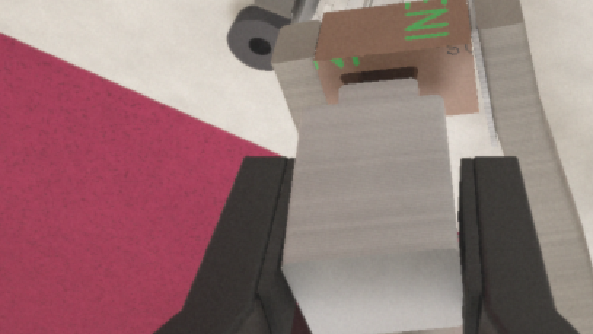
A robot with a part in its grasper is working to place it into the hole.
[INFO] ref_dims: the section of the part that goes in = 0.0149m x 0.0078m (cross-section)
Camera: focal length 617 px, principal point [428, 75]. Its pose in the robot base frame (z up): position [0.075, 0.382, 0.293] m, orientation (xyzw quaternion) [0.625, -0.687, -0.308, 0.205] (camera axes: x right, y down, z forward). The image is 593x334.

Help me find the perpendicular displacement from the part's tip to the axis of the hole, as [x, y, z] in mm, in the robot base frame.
[-0.1, -0.1, 0.0]

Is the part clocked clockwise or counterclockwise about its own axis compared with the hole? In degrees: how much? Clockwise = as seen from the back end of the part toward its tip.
clockwise, 3 degrees

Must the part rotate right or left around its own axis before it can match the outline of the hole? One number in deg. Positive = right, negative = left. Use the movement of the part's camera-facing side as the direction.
-3

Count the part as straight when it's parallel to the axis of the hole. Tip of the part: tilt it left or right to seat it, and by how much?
Right by 3°

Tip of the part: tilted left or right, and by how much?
Left by 3°

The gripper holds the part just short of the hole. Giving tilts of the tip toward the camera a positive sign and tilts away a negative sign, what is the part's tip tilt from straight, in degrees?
+3°

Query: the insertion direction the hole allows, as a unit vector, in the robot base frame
[-0.03, 0.12, -0.99]
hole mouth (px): [381, 85]
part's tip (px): [380, 95]
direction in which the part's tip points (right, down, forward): [-0.06, -0.69, 0.72]
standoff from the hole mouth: 0.28 cm
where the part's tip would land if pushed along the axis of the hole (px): [381, 85]
